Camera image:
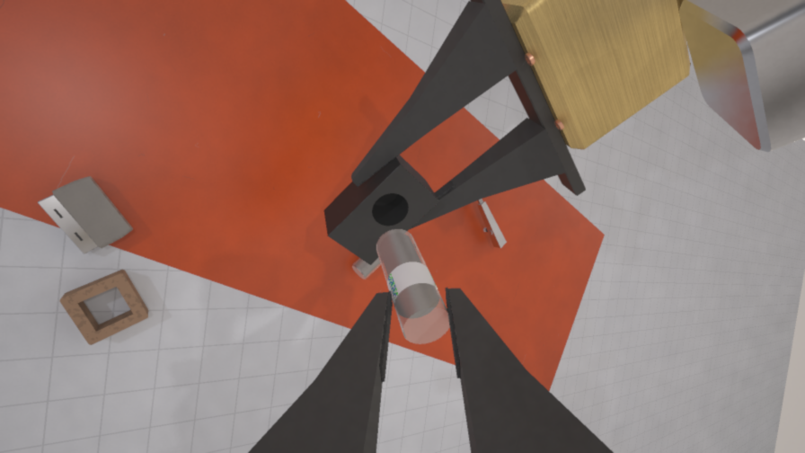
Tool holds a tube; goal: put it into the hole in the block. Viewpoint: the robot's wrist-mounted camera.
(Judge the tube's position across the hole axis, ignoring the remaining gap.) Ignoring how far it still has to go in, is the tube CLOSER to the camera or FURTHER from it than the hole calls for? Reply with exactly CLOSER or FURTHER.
CLOSER
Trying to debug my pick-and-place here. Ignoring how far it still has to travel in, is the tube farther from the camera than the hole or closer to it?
Closer
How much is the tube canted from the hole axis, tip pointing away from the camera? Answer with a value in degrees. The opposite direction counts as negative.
0
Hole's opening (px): (390, 210)
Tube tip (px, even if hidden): (394, 243)
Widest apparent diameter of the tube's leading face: 35 px
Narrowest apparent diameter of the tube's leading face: 27 px
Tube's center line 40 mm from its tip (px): (423, 317)
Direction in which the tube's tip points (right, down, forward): [-0.24, -0.52, 0.82]
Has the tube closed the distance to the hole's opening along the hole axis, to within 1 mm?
No
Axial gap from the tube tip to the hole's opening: 26.6 mm
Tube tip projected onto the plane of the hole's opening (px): (381, 210)
